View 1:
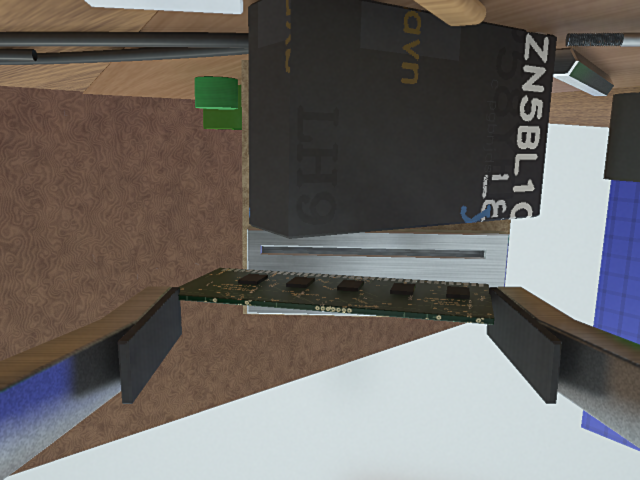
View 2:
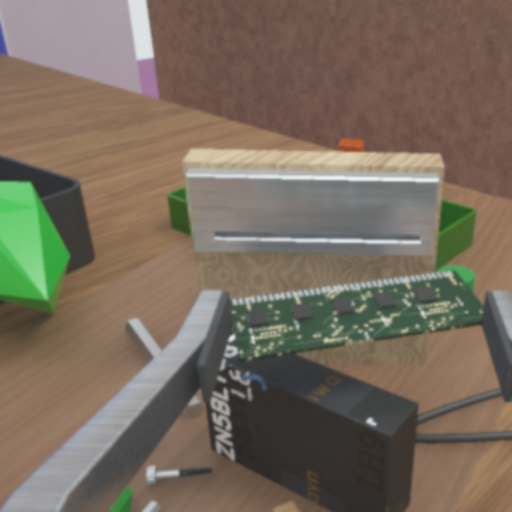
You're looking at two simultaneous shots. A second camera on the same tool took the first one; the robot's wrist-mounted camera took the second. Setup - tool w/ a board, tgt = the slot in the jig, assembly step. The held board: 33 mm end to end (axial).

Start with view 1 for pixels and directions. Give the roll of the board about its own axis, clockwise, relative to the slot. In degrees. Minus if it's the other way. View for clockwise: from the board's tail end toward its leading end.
-1
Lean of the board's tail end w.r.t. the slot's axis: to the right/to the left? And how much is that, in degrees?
left, 15 degrees
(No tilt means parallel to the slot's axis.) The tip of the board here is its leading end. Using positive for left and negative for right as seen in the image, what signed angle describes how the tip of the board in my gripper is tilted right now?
-15°
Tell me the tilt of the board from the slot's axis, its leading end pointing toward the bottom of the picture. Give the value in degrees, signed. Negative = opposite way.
1
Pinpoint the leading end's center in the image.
x=345, y=277
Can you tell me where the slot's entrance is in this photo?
x=373, y=252
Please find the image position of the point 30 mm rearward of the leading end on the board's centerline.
x=320, y=304
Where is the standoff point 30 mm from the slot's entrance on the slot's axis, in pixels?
x=382, y=271
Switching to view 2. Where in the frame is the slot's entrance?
x=317, y=237
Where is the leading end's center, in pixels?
x=346, y=286
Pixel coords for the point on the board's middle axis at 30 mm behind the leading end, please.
x=369, y=334
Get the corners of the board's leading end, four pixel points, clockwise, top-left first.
x=233, y=298, x=450, y=270, x=450, y=274, x=234, y=302
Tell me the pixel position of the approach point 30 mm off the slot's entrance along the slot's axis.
x=313, y=272
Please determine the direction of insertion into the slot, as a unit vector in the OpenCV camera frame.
[0.00, -0.53, 0.85]
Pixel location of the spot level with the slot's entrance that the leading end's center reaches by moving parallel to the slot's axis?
x=347, y=238
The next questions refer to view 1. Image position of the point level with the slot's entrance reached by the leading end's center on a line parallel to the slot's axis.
x=340, y=251
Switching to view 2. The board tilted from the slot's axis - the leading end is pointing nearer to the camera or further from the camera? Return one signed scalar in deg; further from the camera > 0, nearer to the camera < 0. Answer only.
0
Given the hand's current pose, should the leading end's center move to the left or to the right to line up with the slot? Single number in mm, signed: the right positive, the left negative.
-11.9
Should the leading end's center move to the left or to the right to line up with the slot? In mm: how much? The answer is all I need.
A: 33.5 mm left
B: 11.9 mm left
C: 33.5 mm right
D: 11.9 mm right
B
